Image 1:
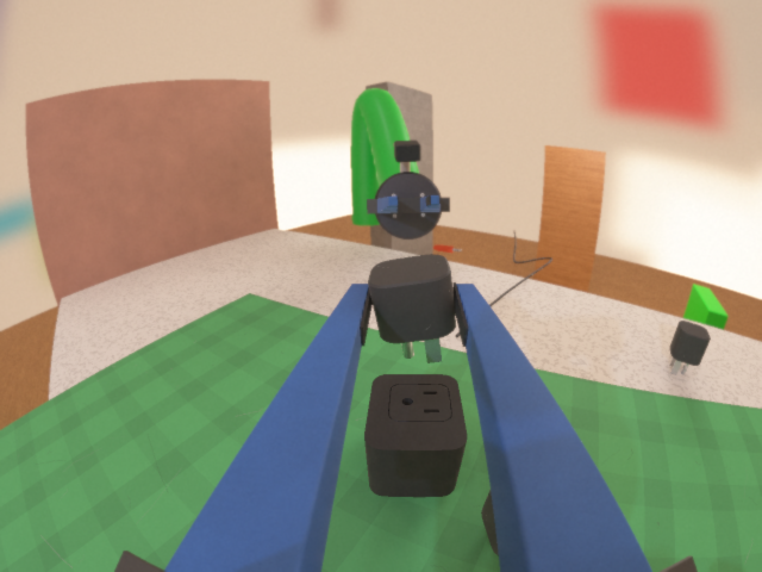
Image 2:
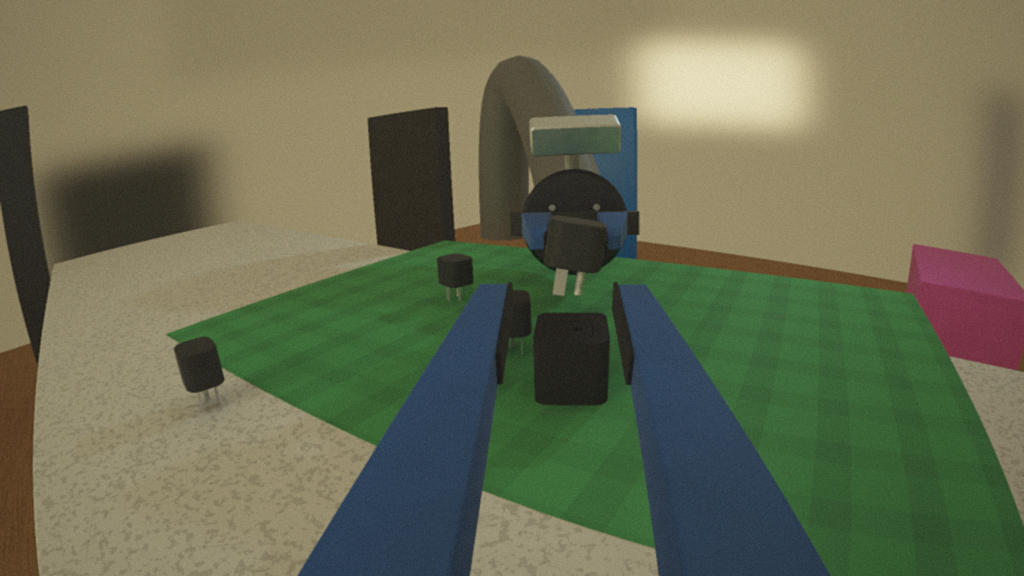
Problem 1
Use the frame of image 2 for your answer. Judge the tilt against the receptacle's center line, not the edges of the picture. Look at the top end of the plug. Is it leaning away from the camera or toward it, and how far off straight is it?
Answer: Away from the camera, 2 degrees
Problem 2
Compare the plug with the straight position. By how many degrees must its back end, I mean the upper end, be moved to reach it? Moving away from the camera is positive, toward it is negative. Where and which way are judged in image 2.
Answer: -2°
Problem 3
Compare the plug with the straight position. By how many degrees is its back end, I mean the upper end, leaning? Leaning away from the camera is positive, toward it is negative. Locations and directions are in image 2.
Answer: +2°
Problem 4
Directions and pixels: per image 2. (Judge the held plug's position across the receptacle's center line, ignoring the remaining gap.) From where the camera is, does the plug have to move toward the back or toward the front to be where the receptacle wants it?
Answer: back
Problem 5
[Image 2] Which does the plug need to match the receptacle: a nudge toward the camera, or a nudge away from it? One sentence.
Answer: It needs a nudge away from the camera.
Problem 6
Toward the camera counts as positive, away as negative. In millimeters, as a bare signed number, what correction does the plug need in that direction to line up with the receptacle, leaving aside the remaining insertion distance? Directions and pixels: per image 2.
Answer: -5
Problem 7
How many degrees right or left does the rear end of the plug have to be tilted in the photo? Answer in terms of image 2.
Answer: 9° left.
